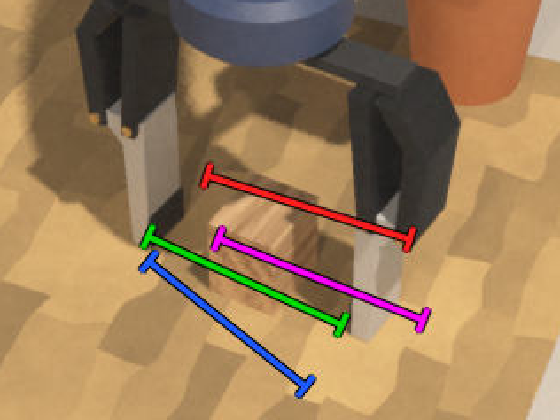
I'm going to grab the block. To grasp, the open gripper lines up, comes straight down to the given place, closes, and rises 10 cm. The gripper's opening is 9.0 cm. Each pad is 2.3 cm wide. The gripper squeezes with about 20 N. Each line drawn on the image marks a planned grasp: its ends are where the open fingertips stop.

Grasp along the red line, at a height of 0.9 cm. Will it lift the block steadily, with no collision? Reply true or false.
false
